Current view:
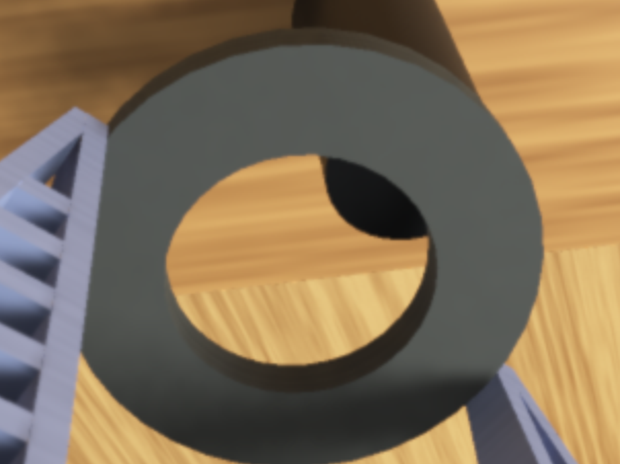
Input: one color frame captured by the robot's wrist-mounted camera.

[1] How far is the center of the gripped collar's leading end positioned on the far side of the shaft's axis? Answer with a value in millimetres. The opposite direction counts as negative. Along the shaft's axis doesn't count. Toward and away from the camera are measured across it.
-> 2.9
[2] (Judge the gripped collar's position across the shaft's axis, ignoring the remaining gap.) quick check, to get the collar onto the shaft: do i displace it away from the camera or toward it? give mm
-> toward the camera, 2.9 mm
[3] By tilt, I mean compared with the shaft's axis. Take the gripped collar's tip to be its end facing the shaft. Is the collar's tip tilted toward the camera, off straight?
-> No.
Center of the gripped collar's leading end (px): (296, 256)
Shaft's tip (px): (412, 169)
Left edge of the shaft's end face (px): (326, 191)
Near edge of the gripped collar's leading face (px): (234, 37)
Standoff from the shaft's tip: 8.1 mm
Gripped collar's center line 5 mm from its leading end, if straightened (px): (300, 281)
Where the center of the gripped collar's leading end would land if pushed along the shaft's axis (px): (290, 219)
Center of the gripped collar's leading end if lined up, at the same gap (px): (424, 205)
